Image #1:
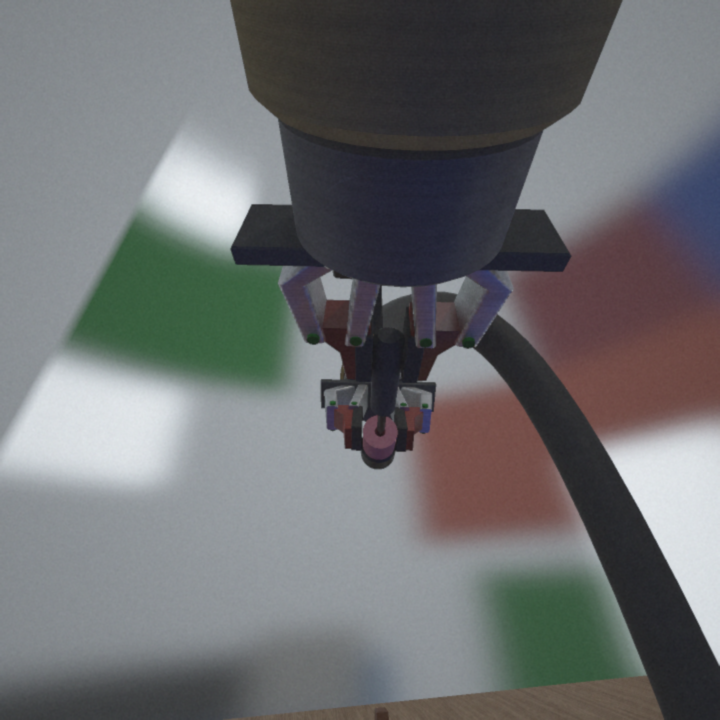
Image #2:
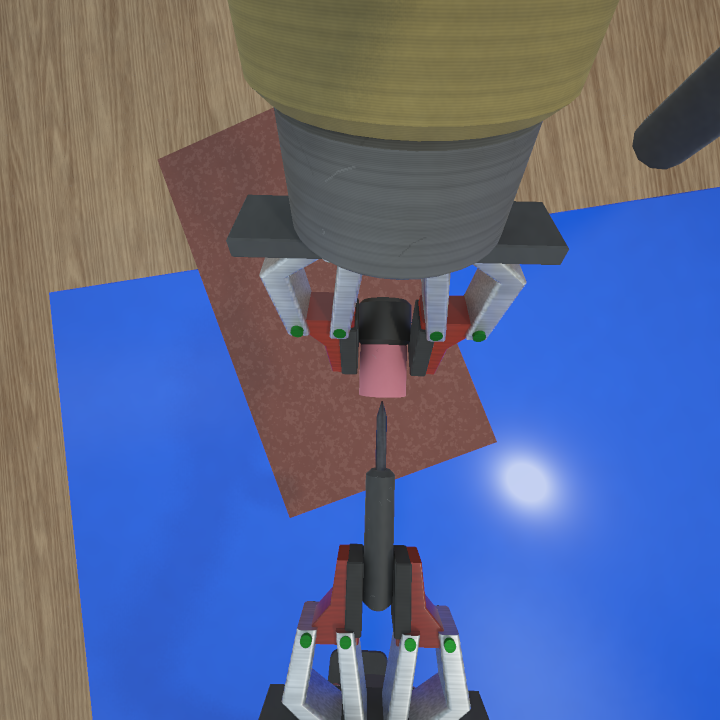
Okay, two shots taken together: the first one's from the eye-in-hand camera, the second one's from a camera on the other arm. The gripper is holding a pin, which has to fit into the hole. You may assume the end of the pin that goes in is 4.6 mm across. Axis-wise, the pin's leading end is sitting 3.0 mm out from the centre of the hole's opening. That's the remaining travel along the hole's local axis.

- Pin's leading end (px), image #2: (382, 401)
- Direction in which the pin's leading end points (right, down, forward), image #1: [-0.01, 0.63, 0.77]
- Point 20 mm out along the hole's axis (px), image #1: (381, 417)
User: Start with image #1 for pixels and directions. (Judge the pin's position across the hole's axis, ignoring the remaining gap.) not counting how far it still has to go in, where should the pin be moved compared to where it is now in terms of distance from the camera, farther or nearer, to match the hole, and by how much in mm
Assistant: farther, 2 mm
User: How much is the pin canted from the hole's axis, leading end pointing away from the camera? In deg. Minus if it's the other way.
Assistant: -6
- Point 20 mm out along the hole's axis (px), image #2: (381, 441)
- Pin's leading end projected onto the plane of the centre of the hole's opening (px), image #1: (380, 435)
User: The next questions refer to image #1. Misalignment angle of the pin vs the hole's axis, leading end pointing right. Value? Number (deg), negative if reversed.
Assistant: +1
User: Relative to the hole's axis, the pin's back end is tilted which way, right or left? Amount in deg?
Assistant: Left, 1°
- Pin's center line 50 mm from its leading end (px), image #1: (384, 384)
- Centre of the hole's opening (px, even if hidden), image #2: (382, 395)
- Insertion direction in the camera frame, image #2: [0.03, -1.00, 0.01]
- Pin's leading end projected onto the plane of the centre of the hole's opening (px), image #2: (382, 394)
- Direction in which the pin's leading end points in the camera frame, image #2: [0.03, -0.99, 0.12]
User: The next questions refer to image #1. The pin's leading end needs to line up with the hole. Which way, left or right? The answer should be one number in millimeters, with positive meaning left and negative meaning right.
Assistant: 0
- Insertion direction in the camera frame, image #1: [0.00, 0.55, 0.83]
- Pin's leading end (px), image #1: (380, 433)
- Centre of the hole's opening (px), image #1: (380, 431)
